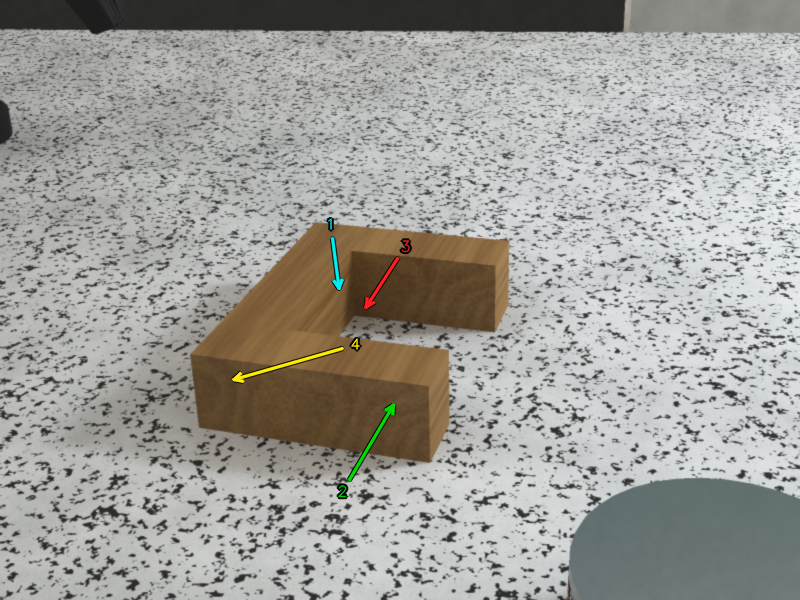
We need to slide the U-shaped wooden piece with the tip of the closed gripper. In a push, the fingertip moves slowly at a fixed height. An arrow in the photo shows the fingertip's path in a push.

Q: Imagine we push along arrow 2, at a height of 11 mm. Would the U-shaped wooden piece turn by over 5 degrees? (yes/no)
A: yes
